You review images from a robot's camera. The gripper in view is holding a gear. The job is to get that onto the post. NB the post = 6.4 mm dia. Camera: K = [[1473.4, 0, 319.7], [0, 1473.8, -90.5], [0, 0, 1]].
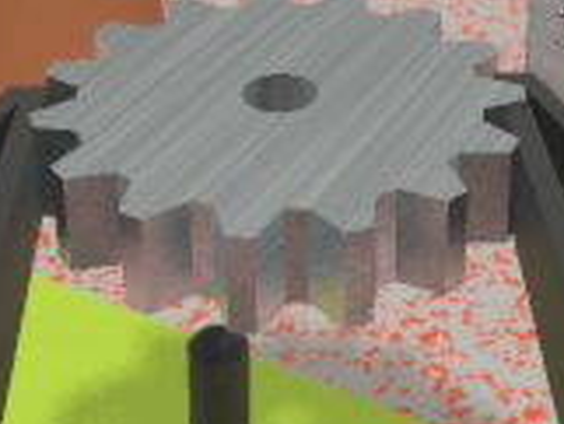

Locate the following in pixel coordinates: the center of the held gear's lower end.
[281, 178]

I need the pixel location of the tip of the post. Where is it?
[217, 336]

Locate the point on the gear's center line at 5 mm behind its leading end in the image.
[280, 135]

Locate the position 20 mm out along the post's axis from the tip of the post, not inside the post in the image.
[211, 167]

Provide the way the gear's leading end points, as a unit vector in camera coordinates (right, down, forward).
[0.01, 0.92, 0.39]

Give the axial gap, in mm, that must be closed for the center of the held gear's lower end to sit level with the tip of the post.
17.9 mm

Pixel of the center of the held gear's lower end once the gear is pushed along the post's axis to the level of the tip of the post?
[283, 327]

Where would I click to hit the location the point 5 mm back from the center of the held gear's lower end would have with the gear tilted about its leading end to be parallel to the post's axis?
[281, 134]

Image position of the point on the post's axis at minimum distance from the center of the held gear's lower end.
[212, 186]

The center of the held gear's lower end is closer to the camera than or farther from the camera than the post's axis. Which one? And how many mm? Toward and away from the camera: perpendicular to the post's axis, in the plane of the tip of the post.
Farther, 1.0 mm
